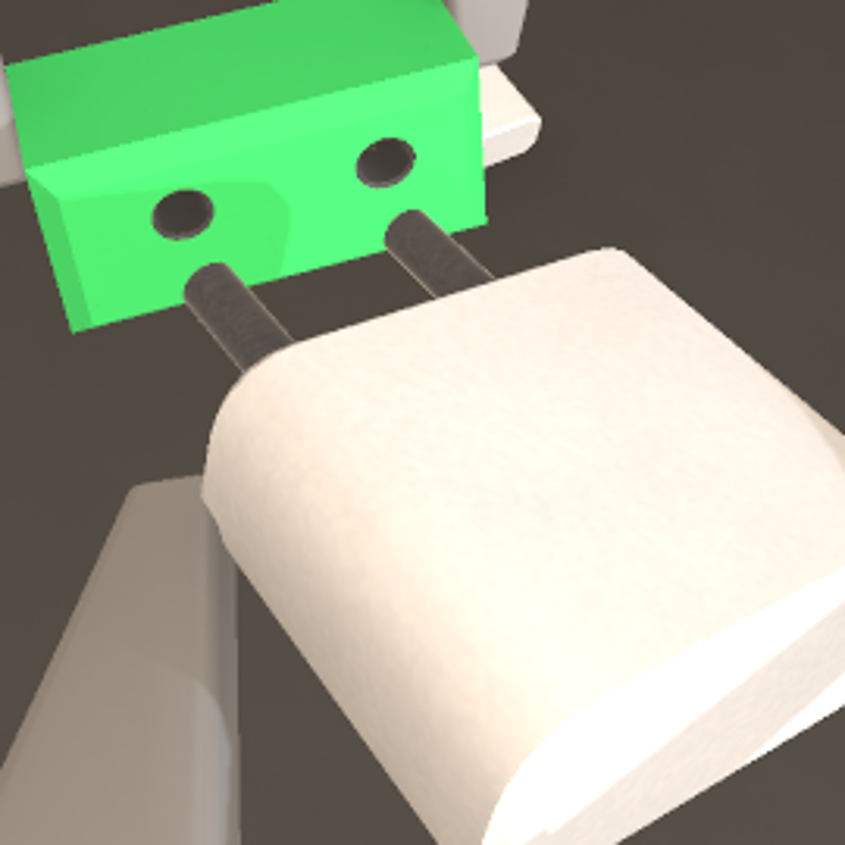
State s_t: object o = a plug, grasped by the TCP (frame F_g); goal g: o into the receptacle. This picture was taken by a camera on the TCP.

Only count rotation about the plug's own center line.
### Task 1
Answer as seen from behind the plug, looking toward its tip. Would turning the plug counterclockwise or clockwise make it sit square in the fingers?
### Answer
counterclockwise

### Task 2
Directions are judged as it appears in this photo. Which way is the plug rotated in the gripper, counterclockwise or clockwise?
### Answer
clockwise

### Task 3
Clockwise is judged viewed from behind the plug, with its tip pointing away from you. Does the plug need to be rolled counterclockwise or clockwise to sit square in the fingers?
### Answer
counterclockwise
